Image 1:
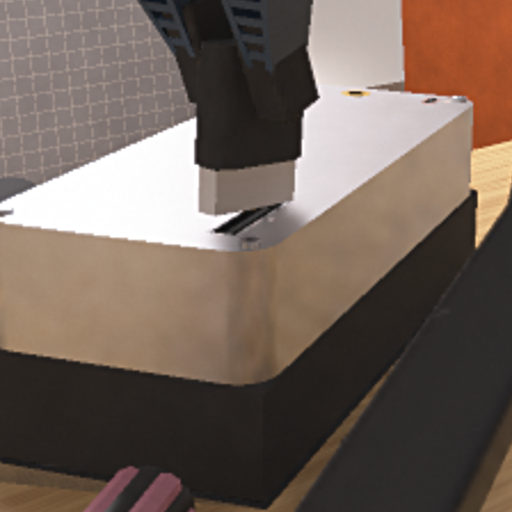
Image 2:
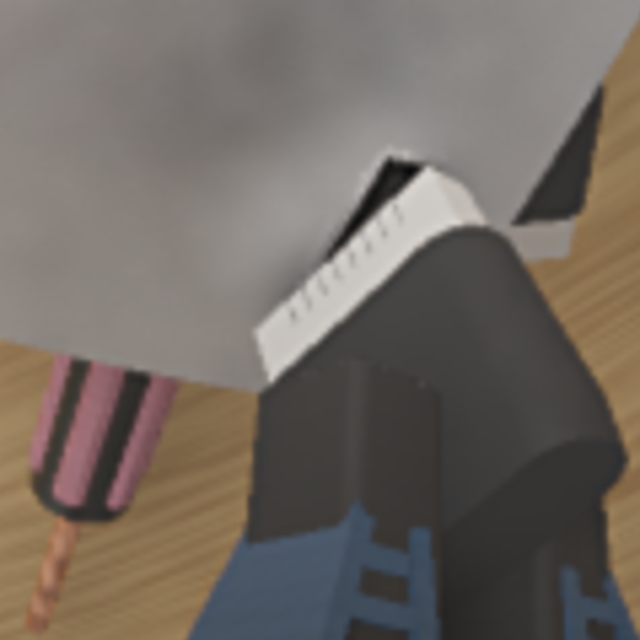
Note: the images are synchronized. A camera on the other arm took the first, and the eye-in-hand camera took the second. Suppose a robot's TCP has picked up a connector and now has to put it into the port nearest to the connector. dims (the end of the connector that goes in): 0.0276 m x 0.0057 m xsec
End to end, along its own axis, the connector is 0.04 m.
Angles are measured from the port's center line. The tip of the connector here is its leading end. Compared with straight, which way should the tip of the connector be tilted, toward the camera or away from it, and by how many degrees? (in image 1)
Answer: Away from the camera, 3.8°
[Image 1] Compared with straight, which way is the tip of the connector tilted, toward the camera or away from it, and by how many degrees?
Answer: Toward the camera, 3.8°
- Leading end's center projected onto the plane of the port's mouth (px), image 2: [354, 247]
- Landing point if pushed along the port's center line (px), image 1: [247, 215]
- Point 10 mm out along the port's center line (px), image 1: [248, 177]
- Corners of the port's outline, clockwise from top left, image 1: [209, 232], [260, 200], [284, 203], [235, 235]
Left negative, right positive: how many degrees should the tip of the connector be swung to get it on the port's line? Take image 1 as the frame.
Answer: 2.6°
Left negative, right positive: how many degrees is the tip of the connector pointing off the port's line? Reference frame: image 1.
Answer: -2.6°
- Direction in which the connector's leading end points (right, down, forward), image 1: [-0.08, 0.98, 0.18]
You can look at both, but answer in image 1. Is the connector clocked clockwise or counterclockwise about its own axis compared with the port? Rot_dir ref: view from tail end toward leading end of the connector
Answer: Clockwise
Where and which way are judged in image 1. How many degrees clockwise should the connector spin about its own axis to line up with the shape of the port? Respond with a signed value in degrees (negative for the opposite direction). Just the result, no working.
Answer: -18.6
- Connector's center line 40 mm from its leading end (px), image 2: [484, 543]
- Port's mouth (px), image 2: [356, 254]
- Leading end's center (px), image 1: [247, 206]
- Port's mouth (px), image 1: [248, 217]
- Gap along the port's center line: 2 mm
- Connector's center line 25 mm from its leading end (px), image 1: [251, 105]
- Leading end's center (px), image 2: [358, 261]
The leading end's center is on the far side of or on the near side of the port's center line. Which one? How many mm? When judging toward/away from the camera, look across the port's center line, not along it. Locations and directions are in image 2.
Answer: Near side, 1 mm
